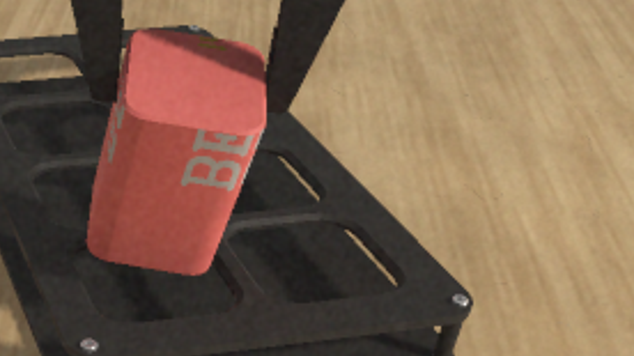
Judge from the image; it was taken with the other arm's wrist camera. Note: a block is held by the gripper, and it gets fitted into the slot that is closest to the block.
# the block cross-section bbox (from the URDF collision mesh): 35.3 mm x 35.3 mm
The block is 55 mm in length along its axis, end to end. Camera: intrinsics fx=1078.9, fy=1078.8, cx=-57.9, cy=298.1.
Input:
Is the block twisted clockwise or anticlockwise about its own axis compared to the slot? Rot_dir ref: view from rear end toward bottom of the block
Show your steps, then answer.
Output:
Across its bottom, its midline runs from (92, 214) to (208, 233)
Matched to the slot, that would run from (94, 229) to (205, 218)
So it's rolled about 20° clockwise
Answer: clockwise
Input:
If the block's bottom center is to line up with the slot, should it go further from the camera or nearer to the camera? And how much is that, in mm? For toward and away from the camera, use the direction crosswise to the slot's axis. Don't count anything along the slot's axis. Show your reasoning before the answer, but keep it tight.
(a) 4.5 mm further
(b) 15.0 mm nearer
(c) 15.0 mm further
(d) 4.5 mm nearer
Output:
Bottom at (150, 223), slot at (152, 272)
Gap along the axis ≈ 13.8 mm
Pushed straight in, it lands at (145, 263)
Its miss has a component of 8.4 px further from the camera
Scale that way ≈ 1.87 px/mm
Offset = 8.4 / 1.87 = 4.5 mm
Answer: d
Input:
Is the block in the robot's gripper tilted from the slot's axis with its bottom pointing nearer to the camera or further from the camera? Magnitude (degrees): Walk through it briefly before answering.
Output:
If it were straight, the block would be seen about 59° from end-on
It's seen about 44° from end-on
Its rear end leans 59 - 44 = 15° nearer to the camera, so its bottom points further from the camera
Answer: 15° further
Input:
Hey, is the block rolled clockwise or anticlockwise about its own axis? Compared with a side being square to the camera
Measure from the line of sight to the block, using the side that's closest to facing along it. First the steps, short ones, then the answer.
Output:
Across its bottom, its midline runs from (92, 214) to (208, 233)
Square to the camera, that would run from (94, 207) to (207, 240)
So it's rolled about 9° anticlockwise
Answer: anticlockwise
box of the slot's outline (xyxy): [64, 228, 248, 322]
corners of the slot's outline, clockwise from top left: (64, 242), (194, 228), (248, 305), (104, 322)
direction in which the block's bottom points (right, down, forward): [-0.05, 0.61, 0.79]
